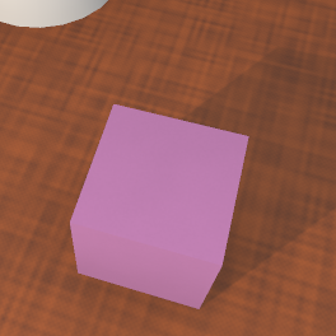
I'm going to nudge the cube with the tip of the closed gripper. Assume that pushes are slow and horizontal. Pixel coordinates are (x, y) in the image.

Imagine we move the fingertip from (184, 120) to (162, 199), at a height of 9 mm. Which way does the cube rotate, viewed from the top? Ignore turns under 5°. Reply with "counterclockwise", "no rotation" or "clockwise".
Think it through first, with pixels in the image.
In the image, it goes mostly down.
The center of mass is at (157, 209). Projected to the push's height, it's at (154, 224).
The push's line passes through the center of mass.
Pushing down, through the center of mass, slides it with almost no turn.
Answer: no rotation
